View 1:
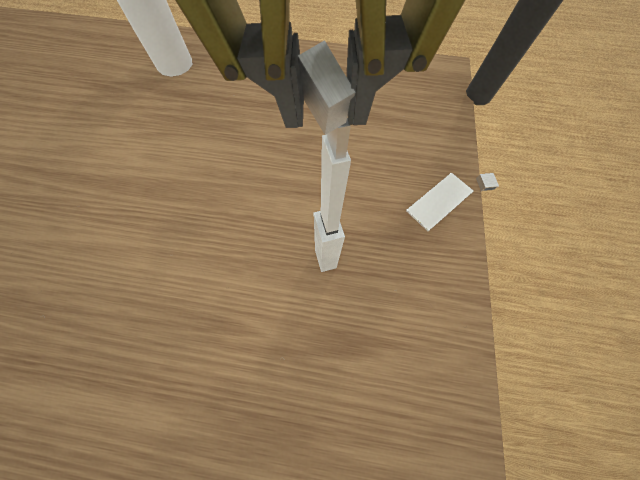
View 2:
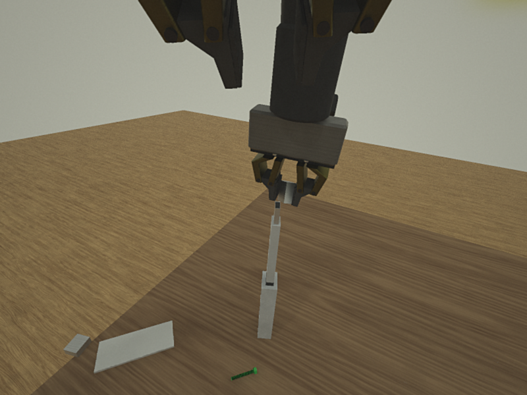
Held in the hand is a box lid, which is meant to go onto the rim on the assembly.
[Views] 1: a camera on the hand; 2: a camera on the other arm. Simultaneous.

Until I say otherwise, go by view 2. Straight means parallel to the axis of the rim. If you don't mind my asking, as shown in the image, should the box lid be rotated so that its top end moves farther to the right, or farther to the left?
Its top end should move 2° farther to the left.
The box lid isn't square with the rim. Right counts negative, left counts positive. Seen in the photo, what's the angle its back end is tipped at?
-2°
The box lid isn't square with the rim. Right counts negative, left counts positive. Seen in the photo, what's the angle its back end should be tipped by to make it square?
2°
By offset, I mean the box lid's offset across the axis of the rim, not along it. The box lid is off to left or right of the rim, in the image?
Right
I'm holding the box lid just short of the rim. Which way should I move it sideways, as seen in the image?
Left.
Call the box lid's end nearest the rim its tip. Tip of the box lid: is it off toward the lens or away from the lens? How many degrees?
Toward the lens, 22°
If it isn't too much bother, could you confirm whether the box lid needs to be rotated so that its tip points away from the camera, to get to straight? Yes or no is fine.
Yes
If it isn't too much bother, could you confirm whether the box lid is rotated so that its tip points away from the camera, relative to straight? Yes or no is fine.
No
